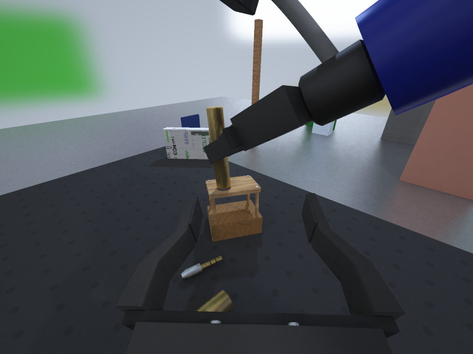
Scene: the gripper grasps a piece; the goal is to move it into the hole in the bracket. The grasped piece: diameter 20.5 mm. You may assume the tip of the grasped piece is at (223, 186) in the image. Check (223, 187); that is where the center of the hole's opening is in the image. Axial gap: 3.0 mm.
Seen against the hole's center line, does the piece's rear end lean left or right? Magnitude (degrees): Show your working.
Tip at (223, 186)
50 mm back along its center line: (219, 153)
If it were straight, that would be at (221, 152)
The difference has a component of 1.9 px left
At about 0.74 px/mm, that's 1.9 / 0.74 = 2.6 mm
Its rear end leans asin(2.6 / 50) = 3° that way, so its tip points right
=> Left, 3 degrees
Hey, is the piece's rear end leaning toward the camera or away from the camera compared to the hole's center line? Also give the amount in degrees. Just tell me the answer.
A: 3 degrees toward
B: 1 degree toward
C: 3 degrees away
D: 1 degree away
A
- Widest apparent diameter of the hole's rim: 14 px
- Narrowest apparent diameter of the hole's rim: 6 px
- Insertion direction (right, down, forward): [0.03, 0.93, 0.36]
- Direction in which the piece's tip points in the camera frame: [0.08, 0.90, 0.42]
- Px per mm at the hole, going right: 0.7
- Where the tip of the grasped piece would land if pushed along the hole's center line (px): (223, 187)
